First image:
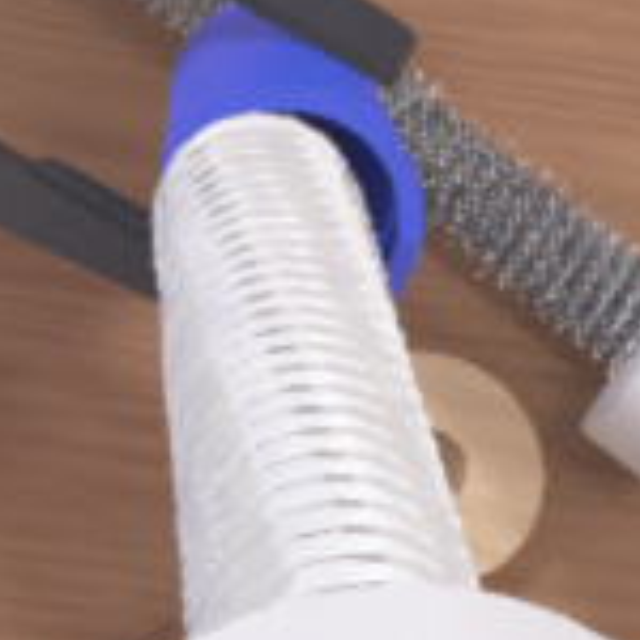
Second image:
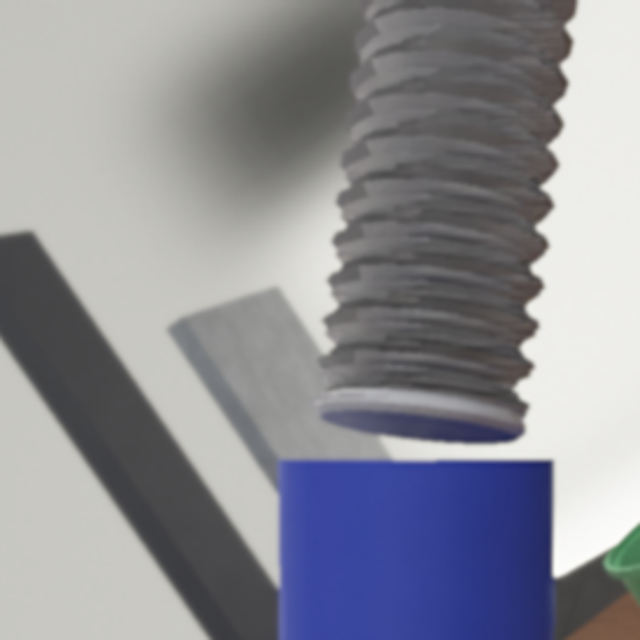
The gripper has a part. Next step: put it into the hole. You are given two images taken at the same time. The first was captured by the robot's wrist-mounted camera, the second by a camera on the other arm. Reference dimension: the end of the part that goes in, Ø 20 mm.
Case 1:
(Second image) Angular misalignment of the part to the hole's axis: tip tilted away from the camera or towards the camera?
Towards
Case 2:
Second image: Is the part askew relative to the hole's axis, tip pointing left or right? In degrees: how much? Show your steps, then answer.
Tip at [419, 428]
30 mm back along its center line: [457, 100]
If it were straight, that would be at [418, 85]
The difference has a component of 39.4 px right
At about 11.23 px/mm, that's 39.4 / 11.23 = 3.5 mm
Its rear end leans asin(3.5 / 30) = 7° that way, so its tip points left
So: 7 degrees left
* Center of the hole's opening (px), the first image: [290, 219]
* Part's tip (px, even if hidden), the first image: [256, 210]
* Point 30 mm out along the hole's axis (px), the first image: [302, 286]
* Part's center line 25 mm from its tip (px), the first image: [275, 308]
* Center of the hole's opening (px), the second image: [416, 459]
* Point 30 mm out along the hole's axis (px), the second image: [415, 127]
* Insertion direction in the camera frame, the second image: [0.00, 1.00, 0.07]
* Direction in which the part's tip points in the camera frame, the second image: [-0.12, 0.99, -0.04]
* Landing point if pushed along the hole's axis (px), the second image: [419, 459]
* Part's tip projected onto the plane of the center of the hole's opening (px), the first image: [256, 204]
